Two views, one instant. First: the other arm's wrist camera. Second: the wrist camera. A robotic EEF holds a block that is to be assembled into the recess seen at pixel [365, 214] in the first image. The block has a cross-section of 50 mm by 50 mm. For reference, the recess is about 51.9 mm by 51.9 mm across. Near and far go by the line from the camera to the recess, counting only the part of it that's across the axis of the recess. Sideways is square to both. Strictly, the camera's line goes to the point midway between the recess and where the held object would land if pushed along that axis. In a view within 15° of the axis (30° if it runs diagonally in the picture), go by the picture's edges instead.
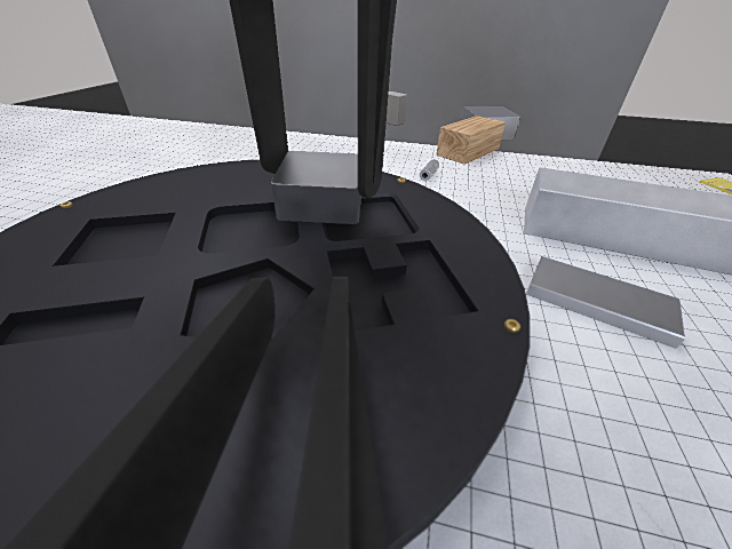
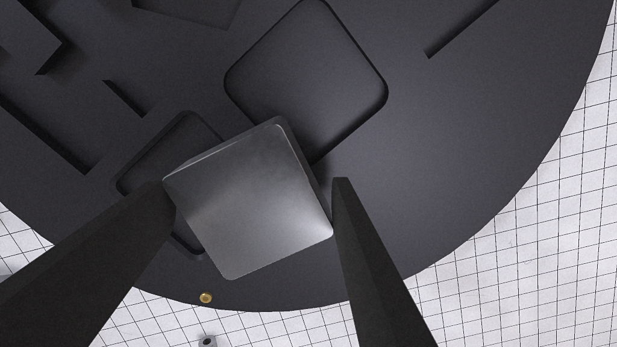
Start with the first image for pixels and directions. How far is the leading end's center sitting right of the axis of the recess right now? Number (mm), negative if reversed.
-27.1
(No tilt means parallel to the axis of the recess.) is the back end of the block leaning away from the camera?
no
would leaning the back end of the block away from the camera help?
yes
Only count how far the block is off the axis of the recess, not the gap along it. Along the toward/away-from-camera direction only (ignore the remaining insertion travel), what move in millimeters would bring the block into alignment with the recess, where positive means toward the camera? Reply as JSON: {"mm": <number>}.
{"mm": 13.8}
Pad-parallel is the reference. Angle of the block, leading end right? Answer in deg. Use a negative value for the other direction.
-1
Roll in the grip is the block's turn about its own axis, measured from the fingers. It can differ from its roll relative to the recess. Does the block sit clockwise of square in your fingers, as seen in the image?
No
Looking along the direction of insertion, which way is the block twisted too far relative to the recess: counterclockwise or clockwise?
clockwise
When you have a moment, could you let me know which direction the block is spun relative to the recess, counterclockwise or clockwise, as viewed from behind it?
Clockwise
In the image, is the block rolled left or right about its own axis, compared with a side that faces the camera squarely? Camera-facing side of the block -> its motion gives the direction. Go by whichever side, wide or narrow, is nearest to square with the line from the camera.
left
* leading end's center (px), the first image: (322, 202)
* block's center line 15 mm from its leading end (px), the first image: (321, 181)
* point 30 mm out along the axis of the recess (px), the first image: (366, 167)
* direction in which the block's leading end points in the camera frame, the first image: [-0.04, 0.76, 0.65]
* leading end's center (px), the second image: (259, 187)
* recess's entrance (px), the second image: (192, 191)
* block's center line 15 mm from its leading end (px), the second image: (254, 199)
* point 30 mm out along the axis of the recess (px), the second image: (167, 223)
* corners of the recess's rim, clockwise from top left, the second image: (108, 187), (188, 110), (273, 196), (196, 260)
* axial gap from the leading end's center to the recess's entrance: 1.4 mm
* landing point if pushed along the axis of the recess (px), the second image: (259, 186)
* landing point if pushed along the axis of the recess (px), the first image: (322, 204)
